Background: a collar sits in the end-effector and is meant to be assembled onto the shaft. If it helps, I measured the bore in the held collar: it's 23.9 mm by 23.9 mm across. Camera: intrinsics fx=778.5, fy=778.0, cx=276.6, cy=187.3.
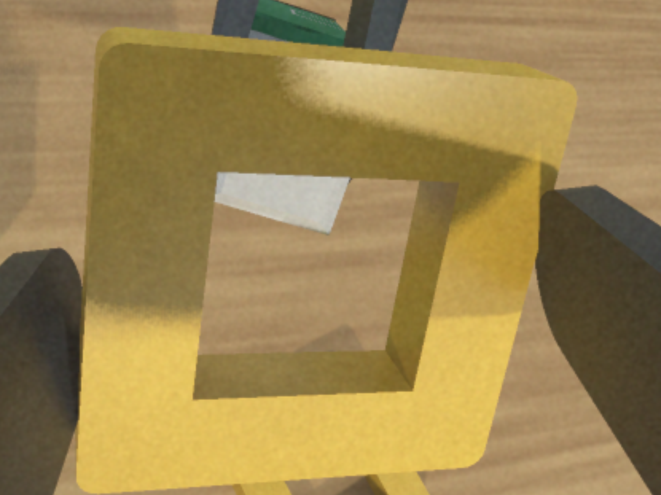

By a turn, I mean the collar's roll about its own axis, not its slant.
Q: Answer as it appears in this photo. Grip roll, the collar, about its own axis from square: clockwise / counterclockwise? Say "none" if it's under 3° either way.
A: clockwise
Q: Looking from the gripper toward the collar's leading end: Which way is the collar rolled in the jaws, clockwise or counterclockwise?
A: clockwise
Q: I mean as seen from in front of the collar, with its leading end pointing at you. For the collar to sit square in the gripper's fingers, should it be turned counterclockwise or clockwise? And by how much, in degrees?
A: 15° clockwise
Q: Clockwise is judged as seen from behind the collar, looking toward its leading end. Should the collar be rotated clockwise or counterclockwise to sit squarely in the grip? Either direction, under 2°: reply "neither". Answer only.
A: counterclockwise
